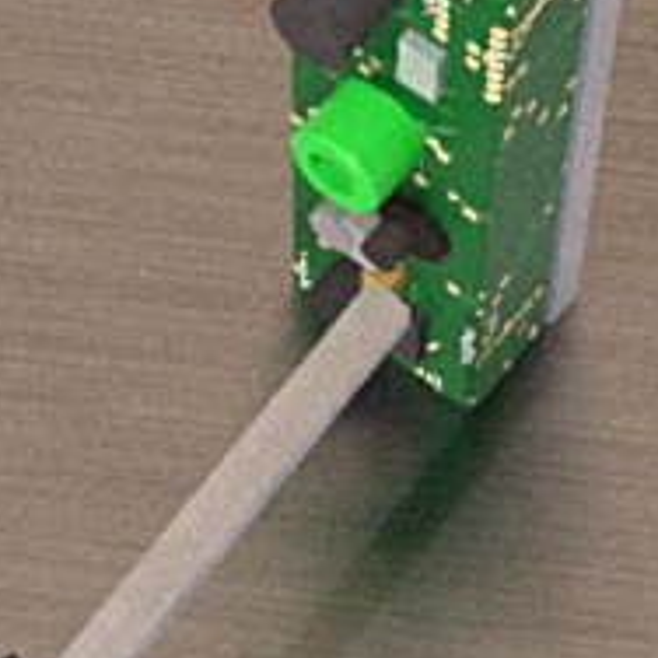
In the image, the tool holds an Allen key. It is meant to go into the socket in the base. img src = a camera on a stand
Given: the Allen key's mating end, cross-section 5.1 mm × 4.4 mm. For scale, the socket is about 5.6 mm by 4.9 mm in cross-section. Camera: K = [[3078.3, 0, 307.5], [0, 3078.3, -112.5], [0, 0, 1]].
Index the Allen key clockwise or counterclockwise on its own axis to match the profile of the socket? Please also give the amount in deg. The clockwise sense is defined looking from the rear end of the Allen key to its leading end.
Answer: Hard to tell from this view: probably between 8° clockwise and 20° counterclockwise. I'd look again from closer, or from another side.

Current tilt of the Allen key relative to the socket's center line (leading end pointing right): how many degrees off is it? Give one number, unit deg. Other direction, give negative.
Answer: -2

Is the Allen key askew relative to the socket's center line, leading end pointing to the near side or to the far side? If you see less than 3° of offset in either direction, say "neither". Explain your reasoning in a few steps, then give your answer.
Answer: If it were straight, the Allen key would be seen about 68° from end-on
It's seen about 68° from end-on
Its rear end leans 68 - 68 = 0°
Answer: neither
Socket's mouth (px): (331, 174)
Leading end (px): (391, 300)
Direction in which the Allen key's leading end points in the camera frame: [0.60, -0.66, 0.45]
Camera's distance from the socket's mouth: 26.8 cm

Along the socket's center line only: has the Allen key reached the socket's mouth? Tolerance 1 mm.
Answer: No
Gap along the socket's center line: 5.8 mm
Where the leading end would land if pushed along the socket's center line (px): (432, 253)
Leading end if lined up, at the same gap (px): (290, 220)
